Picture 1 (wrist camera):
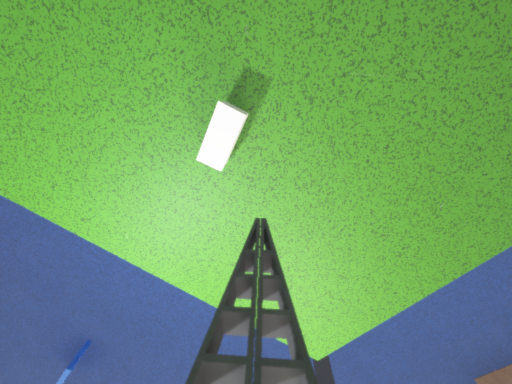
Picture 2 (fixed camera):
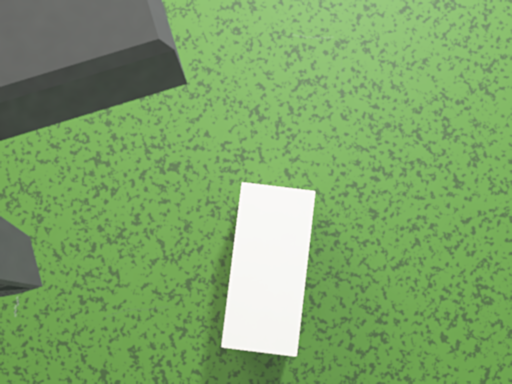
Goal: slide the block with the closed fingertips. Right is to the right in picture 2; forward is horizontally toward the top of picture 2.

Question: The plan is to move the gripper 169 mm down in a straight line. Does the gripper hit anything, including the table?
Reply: No
